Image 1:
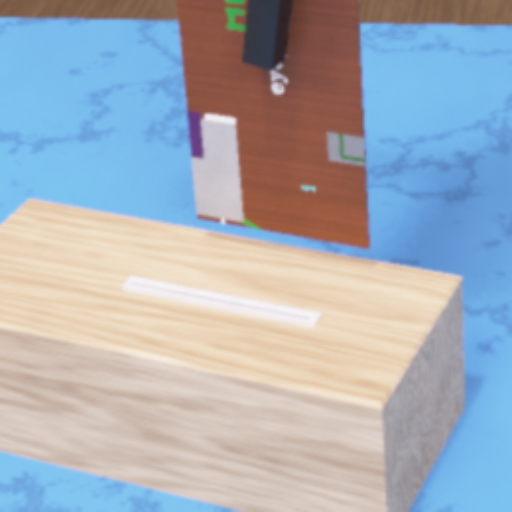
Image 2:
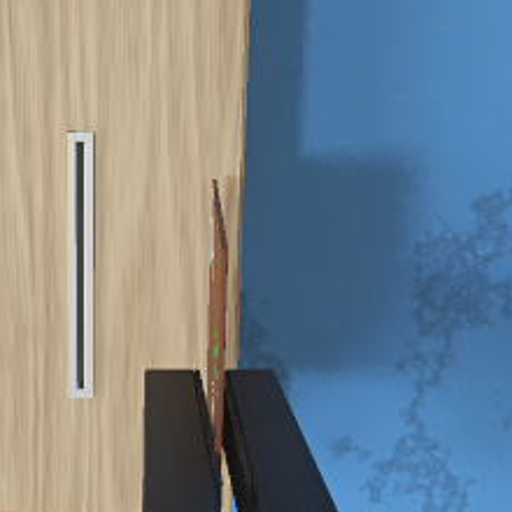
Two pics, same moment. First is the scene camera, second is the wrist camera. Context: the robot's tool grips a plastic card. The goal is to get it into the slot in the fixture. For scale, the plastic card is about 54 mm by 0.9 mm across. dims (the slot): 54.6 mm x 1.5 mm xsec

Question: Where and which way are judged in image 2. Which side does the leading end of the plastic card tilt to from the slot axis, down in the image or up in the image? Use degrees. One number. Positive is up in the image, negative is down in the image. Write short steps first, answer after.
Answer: Leading end at (210, 307)
50 mm back along its center line: (214, 371)
If it were straight, that would be at (214, 371)
The difference has a component of 0.0 px up in the image
At about 5.71 px/mm, that's 0.0 / 5.71 = 0.0 mm
Its rear end leans asin(0.0 / 50) = 0° that way
Answer: 0
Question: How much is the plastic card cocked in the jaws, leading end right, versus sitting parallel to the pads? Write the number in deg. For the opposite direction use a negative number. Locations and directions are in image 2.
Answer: 5
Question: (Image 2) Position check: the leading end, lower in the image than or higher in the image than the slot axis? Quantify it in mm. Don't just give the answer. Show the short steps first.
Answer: Leading end at (210, 307), slot at (80, 269)
Gap along the axis ≈ 6.0 mm
Pushed straight in, it lands at (210, 301)
Its miss has a component of 29.4 px down in the image
Scale that way ≈ 4.52 px/mm
Offset = 29.4 / 4.52 = 6.5 mm
Answer: lower, 6.5 mm
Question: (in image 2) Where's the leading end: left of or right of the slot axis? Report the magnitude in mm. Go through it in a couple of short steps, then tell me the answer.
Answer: Leading end at (210, 307), slot at (80, 269)
Gap along the axis ≈ 6.0 mm
Pushed straight in, it lands at (210, 301)
Its miss has a component of 130.7 px right
Scale that way ≈ 4.61 px/mm
Offset = 130.7 / 4.61 = 28.4 mm
Answer: right, 28.4 mm
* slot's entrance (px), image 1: (219, 299)
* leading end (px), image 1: (282, 233)
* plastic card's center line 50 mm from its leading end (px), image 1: (270, 76)
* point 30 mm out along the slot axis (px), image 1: (211, 205)
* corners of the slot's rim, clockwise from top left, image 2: (76, 146), (83, 146), (83, 385), (77, 385)
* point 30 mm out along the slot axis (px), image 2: (65, 297)
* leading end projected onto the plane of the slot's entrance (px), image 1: (283, 251)
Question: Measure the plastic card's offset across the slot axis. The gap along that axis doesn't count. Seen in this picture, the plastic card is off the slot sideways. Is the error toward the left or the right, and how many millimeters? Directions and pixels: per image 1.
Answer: Toward the right, 18.9 mm
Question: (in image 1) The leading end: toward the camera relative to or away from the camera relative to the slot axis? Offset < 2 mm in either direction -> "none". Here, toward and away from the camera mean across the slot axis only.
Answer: away
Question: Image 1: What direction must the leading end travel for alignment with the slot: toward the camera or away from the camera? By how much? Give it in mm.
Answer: toward, 22.1 mm
